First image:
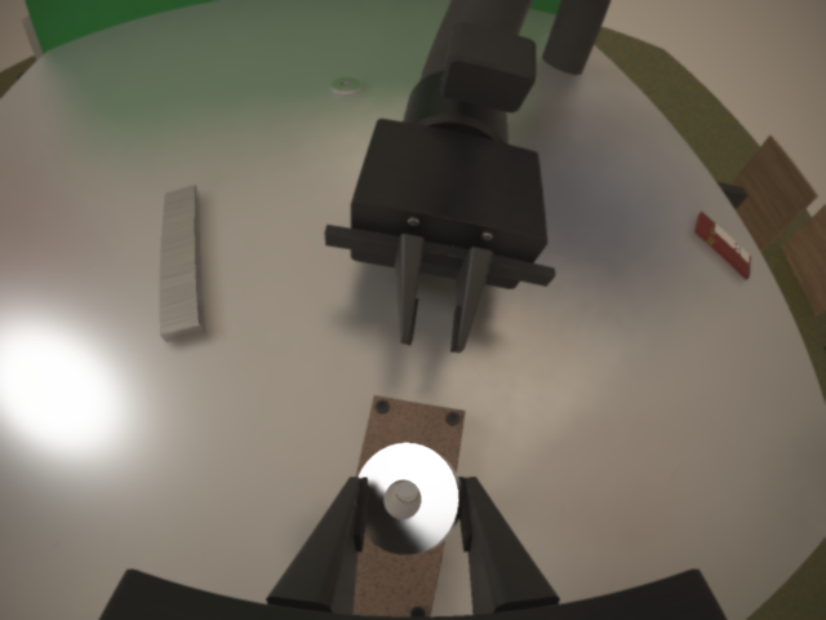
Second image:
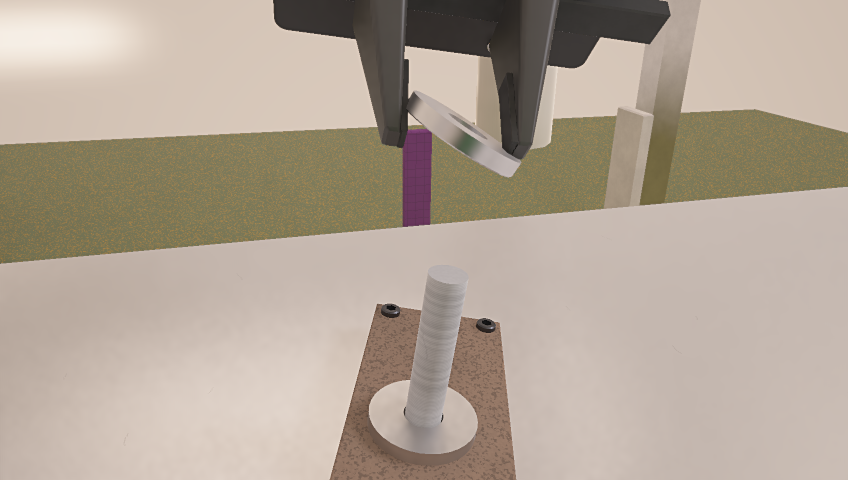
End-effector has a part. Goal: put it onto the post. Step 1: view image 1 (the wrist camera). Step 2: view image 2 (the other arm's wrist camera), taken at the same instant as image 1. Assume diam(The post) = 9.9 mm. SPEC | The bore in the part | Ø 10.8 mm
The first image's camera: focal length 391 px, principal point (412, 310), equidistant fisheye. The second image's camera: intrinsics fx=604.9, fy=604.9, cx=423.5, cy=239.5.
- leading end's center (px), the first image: (409, 499)
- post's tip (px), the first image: (405, 483)
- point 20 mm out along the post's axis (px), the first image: (404, 477)
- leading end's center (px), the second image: (458, 141)
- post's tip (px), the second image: (448, 274)
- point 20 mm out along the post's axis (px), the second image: (462, 195)
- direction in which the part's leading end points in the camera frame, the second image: [-0.54, 0.80, 0.28]
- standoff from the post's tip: 30.6 mm
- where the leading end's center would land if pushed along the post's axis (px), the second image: (438, 260)
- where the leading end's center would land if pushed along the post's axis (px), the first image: (410, 503)

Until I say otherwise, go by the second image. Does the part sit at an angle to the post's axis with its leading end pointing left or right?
left

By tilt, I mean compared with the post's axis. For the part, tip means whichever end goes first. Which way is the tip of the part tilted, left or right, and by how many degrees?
Left, 24 degrees

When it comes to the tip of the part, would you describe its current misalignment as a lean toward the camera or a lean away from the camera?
Toward

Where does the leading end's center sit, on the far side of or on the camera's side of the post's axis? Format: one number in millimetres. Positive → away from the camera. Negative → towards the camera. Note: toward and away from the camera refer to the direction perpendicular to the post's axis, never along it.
6.7

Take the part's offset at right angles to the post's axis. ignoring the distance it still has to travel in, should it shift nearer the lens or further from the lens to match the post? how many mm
nearer the lens, 6.7 mm

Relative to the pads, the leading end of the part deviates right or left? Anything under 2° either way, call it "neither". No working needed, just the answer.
left

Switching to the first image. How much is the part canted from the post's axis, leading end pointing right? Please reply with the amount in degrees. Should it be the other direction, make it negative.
25
